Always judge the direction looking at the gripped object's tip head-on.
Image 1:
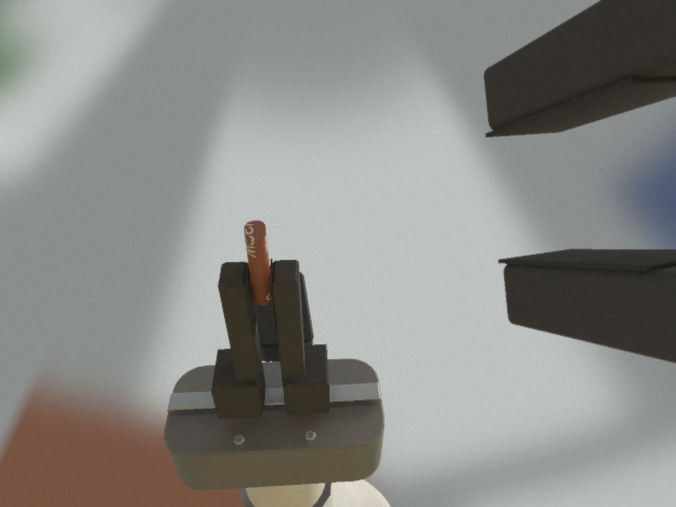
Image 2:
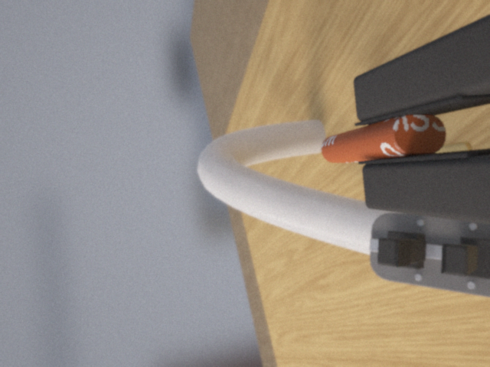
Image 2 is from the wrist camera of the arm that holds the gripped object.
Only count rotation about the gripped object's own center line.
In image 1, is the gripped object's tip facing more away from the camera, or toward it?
toward
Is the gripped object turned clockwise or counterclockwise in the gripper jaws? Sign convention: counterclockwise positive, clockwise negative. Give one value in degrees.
+5.4
